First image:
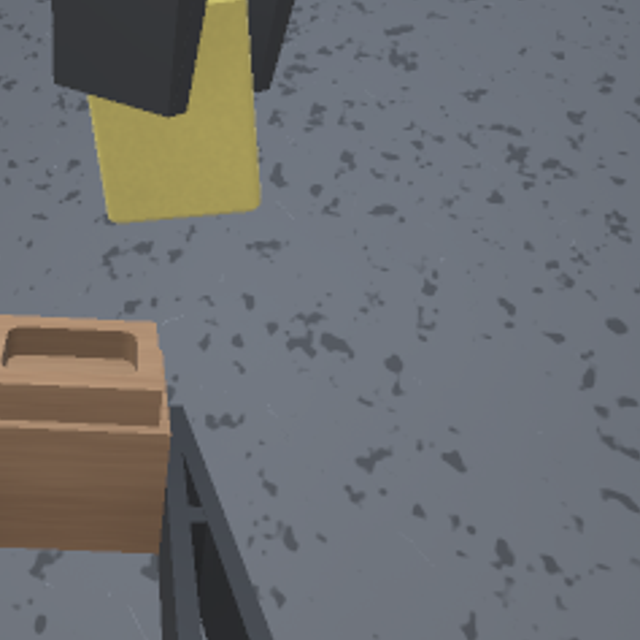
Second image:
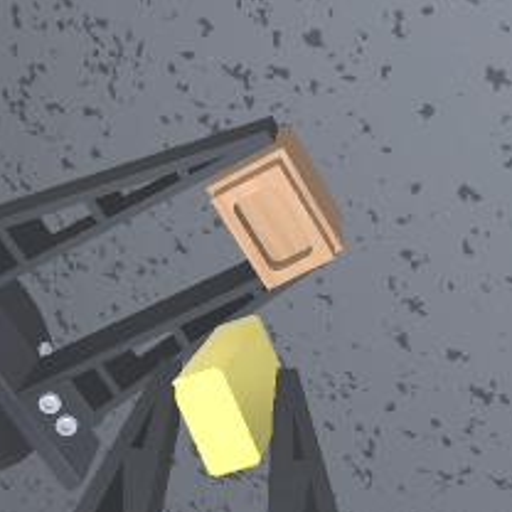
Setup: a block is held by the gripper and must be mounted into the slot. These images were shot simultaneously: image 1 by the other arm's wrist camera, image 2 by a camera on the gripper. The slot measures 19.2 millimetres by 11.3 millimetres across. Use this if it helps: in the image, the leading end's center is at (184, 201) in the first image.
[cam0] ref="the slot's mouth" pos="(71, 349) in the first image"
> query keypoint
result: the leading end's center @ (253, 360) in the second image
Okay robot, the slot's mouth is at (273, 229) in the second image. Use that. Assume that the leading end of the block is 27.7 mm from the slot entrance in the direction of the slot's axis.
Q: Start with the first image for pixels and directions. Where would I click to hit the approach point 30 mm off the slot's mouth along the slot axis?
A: (79, 151)

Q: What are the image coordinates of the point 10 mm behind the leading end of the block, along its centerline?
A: (174, 123)

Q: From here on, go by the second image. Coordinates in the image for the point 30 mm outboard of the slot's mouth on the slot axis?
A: (259, 293)

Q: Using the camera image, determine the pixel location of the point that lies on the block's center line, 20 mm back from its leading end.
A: (222, 410)

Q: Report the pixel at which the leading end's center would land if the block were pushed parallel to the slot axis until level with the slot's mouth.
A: (266, 292)

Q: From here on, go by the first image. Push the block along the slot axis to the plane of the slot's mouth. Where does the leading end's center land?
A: (165, 393)

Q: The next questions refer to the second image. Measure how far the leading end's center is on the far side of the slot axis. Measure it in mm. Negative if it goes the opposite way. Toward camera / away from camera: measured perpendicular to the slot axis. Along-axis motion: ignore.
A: 16

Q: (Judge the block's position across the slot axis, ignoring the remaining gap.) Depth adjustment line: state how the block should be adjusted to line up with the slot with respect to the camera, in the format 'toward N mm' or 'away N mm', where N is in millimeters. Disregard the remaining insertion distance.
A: toward 16 mm

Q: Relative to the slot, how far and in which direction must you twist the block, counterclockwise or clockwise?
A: Twist it 5° counterclockwise.

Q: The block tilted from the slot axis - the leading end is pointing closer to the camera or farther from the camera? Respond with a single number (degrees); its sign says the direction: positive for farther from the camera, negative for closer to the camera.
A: 6

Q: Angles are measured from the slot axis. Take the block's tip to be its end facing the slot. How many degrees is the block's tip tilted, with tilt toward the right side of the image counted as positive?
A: 10°

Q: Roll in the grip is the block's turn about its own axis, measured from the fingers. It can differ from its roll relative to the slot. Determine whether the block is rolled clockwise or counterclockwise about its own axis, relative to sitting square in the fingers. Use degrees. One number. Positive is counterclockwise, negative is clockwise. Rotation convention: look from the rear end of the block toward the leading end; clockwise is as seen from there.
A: 29
